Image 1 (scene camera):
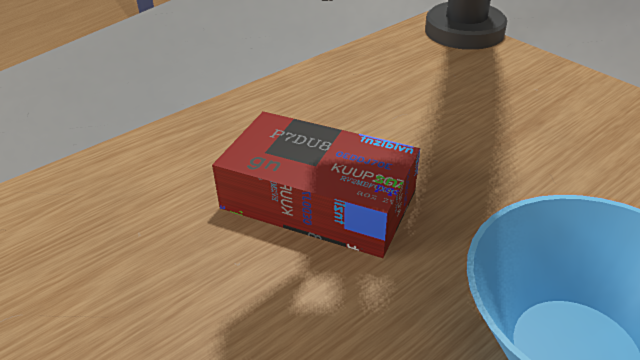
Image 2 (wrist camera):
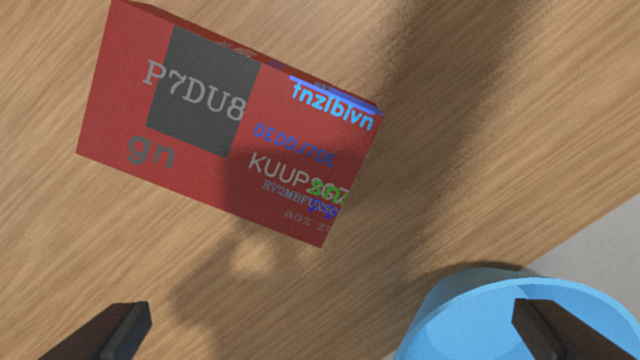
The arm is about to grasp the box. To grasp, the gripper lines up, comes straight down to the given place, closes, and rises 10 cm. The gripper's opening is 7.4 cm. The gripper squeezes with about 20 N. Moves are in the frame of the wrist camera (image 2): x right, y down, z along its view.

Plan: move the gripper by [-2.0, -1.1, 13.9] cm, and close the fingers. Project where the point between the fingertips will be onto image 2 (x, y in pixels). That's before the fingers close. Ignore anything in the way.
[287, 209]

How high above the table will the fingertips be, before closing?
2.6 cm

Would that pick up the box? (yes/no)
no

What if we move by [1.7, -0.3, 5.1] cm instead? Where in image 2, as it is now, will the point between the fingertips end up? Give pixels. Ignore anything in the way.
[376, 253]
